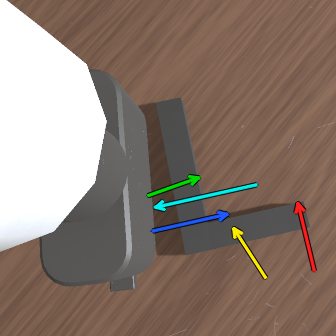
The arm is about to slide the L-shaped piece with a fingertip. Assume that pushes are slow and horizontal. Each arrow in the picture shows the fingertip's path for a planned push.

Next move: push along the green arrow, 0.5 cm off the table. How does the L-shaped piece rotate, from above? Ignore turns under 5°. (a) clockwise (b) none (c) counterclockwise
a
